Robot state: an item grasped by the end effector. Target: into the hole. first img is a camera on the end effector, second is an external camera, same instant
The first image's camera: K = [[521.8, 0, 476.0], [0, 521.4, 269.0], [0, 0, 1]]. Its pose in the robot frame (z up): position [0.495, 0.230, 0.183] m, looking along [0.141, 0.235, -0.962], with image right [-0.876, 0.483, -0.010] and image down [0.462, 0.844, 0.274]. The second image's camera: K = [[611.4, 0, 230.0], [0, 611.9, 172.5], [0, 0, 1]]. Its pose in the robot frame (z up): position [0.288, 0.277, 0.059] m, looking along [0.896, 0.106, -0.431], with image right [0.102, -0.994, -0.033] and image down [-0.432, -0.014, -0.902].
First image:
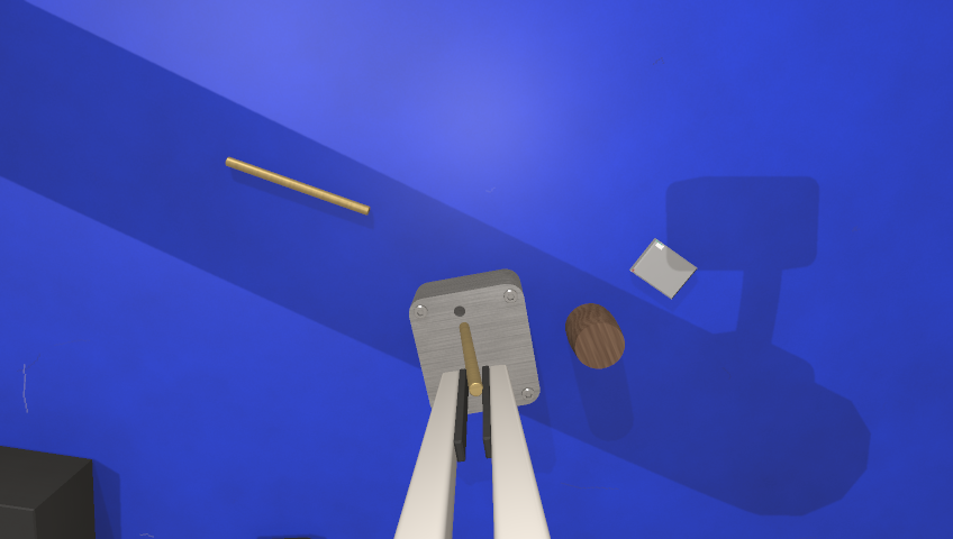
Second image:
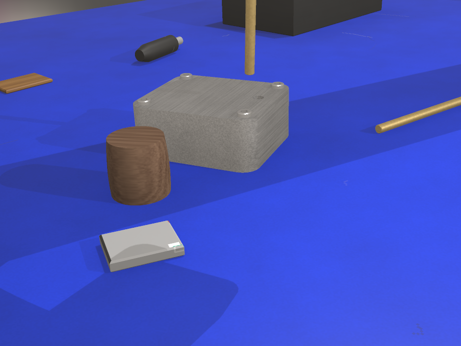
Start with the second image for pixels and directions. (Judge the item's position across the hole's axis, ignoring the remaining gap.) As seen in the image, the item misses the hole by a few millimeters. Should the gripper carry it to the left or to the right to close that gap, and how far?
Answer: To the right, 3.5 mm
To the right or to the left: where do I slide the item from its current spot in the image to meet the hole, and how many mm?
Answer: To the right, 3.5 mm
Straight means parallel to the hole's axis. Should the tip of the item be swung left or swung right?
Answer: It should be swung right.
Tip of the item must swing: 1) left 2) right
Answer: 2
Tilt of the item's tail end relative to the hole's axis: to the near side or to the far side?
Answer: Near side
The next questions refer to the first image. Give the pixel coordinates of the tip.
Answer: [464, 327]
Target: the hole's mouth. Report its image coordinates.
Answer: [459, 311]
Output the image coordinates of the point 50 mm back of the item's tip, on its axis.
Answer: [472, 371]
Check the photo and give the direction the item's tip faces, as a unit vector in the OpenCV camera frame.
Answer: [-0.08, -0.17, 0.98]
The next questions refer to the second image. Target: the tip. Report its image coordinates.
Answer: [249, 73]
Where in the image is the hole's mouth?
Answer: [258, 97]
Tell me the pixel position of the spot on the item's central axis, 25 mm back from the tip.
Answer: [250, 15]
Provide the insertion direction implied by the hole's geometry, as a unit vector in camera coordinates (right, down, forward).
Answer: [0.03, 0.90, 0.43]
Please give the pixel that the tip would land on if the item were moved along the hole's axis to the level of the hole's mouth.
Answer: [250, 98]
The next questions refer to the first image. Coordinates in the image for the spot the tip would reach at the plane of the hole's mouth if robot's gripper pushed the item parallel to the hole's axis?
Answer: [465, 317]
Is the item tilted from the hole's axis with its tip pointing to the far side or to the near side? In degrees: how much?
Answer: Far side, 6°
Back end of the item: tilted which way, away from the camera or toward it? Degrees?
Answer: Toward the camera, 6°
